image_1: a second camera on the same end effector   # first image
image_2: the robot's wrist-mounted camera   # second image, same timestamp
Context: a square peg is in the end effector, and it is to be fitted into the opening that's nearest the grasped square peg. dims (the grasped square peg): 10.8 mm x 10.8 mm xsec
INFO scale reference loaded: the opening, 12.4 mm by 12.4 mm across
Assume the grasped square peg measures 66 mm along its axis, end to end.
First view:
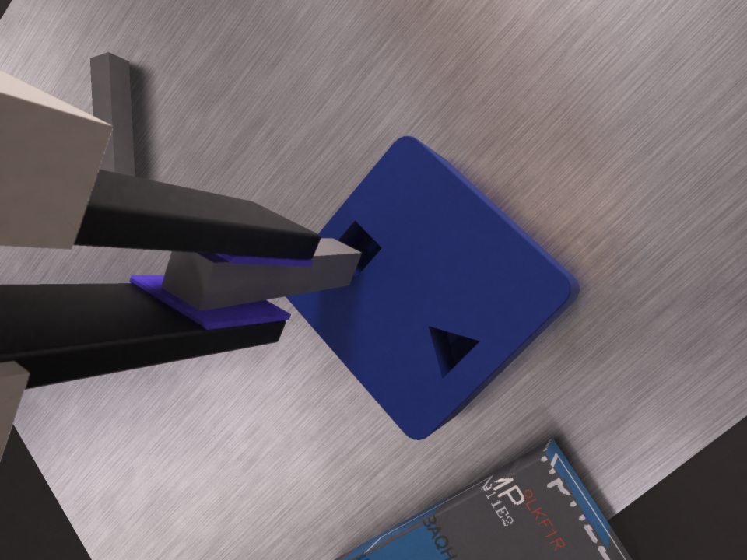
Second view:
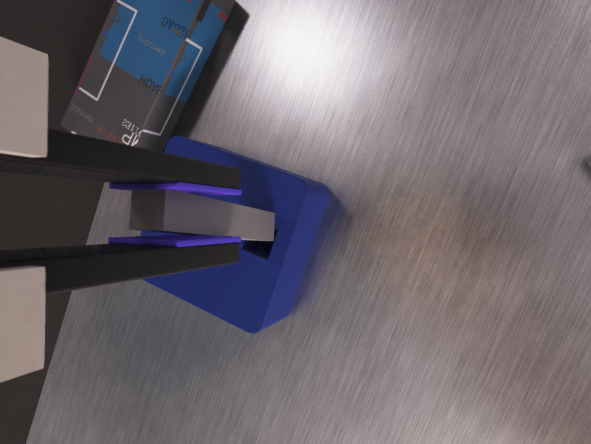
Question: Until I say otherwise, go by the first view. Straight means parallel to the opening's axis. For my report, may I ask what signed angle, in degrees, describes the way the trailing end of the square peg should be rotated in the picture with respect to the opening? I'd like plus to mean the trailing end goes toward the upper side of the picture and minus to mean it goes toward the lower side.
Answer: +5.1°

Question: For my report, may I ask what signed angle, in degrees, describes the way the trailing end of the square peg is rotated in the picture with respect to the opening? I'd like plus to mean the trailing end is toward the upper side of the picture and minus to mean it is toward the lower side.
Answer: -5.1°

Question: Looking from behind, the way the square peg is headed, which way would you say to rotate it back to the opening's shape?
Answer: Clockwise.

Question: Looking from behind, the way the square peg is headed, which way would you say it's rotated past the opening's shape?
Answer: Counterclockwise.

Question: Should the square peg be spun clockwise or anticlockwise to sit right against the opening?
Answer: clockwise

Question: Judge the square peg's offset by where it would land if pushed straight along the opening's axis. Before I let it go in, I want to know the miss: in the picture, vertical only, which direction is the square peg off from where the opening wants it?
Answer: Down

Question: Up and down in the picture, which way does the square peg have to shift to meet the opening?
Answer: Up

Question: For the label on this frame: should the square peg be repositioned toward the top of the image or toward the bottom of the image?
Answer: Top

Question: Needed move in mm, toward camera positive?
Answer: 3 mm

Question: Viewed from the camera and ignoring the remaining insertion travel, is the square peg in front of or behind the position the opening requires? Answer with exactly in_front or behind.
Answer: behind

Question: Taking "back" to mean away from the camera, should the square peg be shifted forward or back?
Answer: forward
